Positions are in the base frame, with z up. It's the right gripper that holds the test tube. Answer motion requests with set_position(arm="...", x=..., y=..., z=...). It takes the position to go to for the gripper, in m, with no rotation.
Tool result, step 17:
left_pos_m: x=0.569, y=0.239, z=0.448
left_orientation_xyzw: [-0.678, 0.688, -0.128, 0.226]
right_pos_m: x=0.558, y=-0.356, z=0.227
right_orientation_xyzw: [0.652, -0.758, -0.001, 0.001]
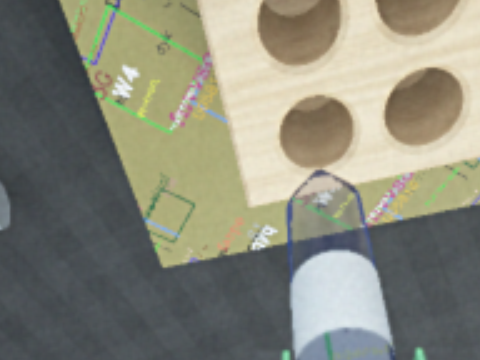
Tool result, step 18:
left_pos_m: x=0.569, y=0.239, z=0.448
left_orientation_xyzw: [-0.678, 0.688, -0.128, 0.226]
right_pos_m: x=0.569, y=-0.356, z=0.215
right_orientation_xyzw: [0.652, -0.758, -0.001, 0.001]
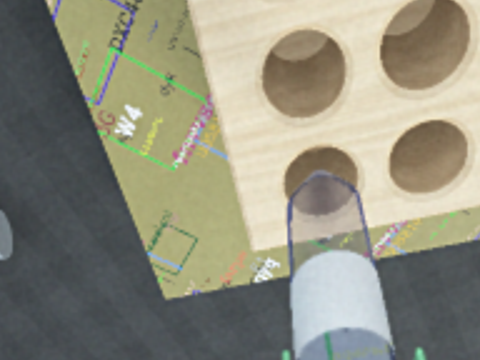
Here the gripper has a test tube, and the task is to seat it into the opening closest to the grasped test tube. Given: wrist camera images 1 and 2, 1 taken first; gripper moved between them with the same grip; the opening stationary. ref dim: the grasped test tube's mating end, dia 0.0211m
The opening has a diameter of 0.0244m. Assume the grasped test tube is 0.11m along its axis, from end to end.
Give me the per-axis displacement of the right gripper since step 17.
x=0.011, y=0.000, z=-0.012
